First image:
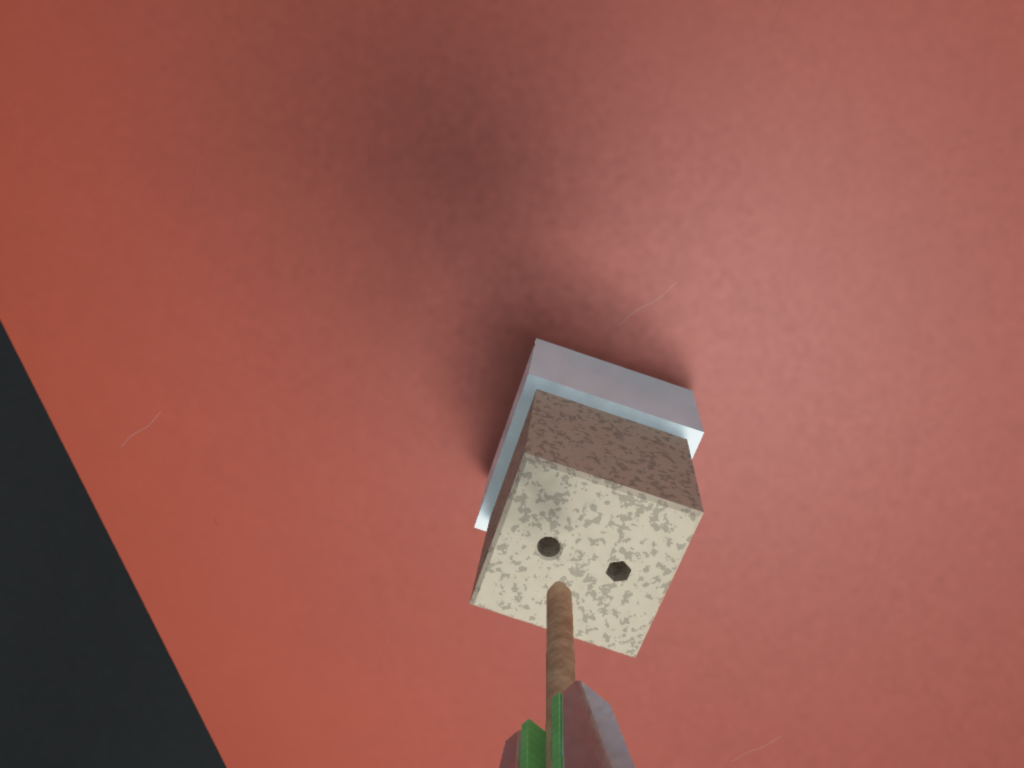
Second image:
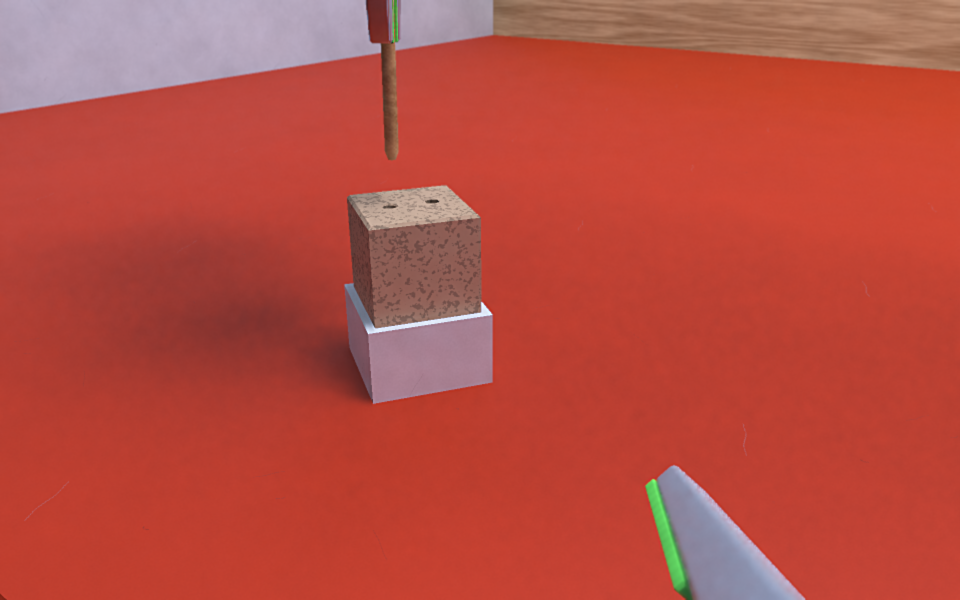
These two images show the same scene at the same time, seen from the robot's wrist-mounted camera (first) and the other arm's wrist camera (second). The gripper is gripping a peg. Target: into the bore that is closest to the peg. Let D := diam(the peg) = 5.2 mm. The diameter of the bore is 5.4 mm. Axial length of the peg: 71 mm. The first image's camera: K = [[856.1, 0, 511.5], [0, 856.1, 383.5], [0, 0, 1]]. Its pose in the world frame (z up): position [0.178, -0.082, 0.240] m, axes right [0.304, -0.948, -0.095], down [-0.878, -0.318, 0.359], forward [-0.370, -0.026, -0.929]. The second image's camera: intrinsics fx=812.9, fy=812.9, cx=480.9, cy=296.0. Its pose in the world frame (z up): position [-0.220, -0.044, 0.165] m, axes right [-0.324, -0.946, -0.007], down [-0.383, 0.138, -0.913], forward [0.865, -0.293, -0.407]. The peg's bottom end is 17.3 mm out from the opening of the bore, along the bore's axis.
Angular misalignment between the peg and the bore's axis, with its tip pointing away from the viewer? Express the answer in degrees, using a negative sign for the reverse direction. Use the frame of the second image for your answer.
-4
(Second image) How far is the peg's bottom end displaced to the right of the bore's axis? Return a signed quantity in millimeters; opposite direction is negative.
2
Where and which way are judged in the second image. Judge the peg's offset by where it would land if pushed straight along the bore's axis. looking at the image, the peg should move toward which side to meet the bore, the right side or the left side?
the left side
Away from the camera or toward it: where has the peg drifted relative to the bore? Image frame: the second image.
Away from it
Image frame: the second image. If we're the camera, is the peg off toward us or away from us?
away from us
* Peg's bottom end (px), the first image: (559, 587)
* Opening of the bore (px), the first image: (548, 548)
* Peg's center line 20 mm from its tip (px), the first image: (560, 643)
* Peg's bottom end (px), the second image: (392, 159)
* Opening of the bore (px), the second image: (389, 206)
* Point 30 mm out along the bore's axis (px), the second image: (384, 128)
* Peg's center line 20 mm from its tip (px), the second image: (390, 105)
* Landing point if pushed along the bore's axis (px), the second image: (394, 203)
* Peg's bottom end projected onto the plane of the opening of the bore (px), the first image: (562, 543)
